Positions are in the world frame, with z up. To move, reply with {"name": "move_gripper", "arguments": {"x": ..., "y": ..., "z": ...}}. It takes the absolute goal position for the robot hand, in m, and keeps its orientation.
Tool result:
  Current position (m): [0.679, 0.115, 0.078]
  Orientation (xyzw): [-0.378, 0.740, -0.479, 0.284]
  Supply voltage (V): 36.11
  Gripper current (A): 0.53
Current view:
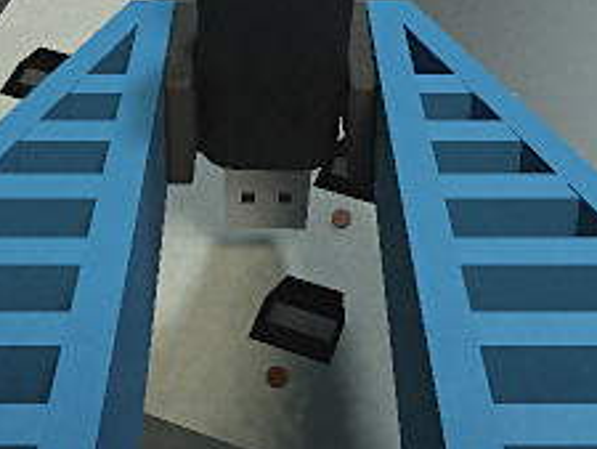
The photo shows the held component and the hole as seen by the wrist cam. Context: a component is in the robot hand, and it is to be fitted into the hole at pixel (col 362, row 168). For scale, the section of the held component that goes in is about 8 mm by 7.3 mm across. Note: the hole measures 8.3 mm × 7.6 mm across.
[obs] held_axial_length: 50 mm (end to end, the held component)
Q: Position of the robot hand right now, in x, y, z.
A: [0.679, 0.115, 0.078]
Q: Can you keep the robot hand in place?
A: {"name": "move_gripper", "arguments": {"x": 0.679, "y": 0.115, "z": 0.078}}
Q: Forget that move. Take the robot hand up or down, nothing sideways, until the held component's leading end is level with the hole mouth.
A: {"name": "move_gripper", "arguments": {"x": 0.679, "y": 0.115, "z": 0.072}}
